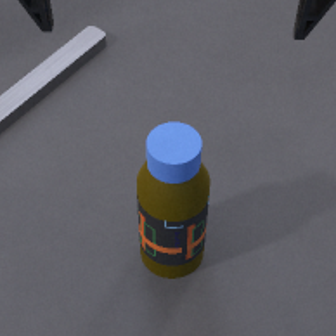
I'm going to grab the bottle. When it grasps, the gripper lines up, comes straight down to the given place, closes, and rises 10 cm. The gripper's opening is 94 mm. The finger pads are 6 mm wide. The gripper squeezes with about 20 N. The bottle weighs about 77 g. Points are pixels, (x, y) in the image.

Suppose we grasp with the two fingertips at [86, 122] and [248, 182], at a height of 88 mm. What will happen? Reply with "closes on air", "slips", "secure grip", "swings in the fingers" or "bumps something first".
secure grip
